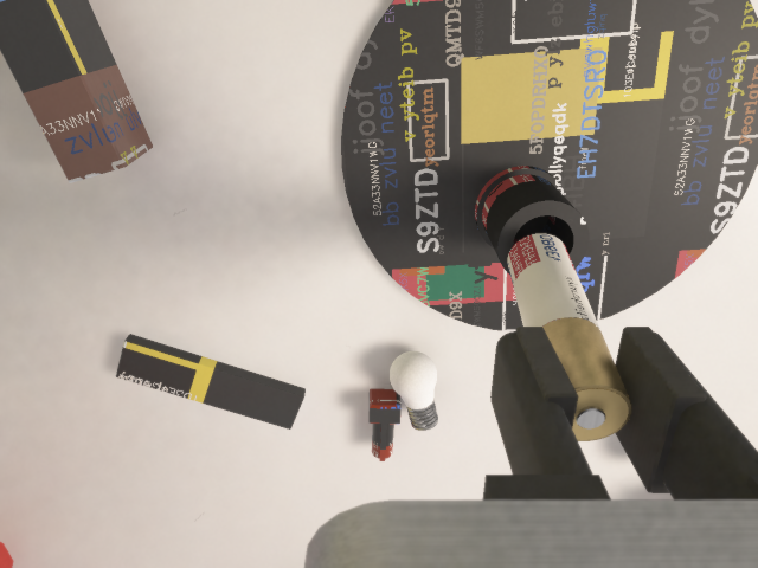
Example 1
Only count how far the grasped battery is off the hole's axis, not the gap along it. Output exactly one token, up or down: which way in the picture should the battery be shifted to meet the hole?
up
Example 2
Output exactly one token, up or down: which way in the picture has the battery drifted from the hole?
down
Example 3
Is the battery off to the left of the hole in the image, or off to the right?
It's off to the left.
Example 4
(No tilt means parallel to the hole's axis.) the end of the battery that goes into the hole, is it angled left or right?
right
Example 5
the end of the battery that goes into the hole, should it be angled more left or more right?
left
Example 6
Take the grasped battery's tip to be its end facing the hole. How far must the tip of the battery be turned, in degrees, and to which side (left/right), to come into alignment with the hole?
3 degrees, left
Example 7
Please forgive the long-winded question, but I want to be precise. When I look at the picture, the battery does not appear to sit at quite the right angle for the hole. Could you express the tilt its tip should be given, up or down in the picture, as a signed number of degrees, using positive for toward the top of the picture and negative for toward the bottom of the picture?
-9°
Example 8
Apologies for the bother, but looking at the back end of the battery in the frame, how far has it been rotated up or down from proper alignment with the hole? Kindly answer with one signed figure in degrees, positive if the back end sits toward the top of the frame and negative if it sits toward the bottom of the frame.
-9°
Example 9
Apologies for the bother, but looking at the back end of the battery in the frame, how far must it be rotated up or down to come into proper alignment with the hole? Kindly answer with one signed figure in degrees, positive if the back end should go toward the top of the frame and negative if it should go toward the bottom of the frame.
+9°
